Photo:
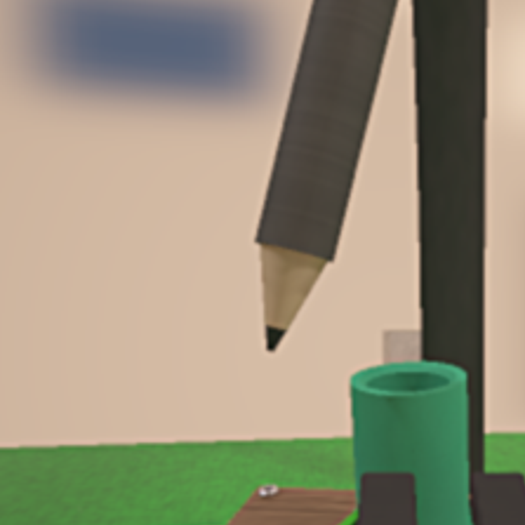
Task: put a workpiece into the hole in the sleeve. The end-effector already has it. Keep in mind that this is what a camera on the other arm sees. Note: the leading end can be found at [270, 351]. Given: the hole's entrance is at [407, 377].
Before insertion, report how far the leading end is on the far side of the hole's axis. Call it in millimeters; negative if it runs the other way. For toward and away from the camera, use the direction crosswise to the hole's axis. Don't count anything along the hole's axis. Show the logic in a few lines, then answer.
Leading end at [270, 351], hole at [407, 377]
Gap along the axis ≈ 11.6 mm
Pushed straight in, it lands at [275, 409]
Its miss has a component of 23.1 px nearer to the camera
Scale that way ≈ 1.45 px/mm
Offset = 23.1 / 1.45 = 15.9 mm
So: -15.9
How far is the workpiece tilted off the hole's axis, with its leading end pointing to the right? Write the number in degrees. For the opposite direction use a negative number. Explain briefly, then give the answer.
Leading end at [270, 351]
50 mm back along its center line: [333, 93]
If it were straight, that would be at [246, 73]
The difference has a component of 83.0 px to the right
At about 5.56 px/mm, that's 83.0 / 5.56 = 14.9 mm
Its rear end leans asin(14.9 / 50) = 17° that way, so its leading end points to the left
So: -17
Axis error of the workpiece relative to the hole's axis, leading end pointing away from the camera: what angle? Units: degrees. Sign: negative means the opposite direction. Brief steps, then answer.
If it were straight, the workpiece would be seen about 76° from end-on
It's seen about 85° from end-on
Its rear end leans 85 - 76 = 9° further from the camera, so its leading end points nearer to the camera
So: -9
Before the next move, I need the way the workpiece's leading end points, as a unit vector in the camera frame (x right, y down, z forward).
[-0.24, 0.97, 0.05]
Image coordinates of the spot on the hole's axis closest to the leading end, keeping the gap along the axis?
[405, 325]
